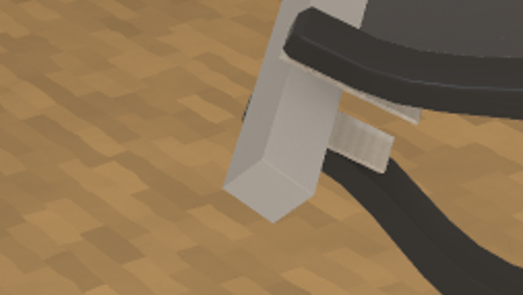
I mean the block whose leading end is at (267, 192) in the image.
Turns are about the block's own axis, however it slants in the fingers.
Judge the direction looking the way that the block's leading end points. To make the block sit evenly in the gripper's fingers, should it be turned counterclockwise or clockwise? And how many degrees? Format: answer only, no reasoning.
clockwise, 16 degrees

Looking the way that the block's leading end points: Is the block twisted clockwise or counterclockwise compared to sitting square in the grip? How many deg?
counterclockwise, 16 degrees

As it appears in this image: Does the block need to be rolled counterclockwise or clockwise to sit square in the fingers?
counterclockwise

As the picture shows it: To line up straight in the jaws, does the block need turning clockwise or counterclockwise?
counterclockwise
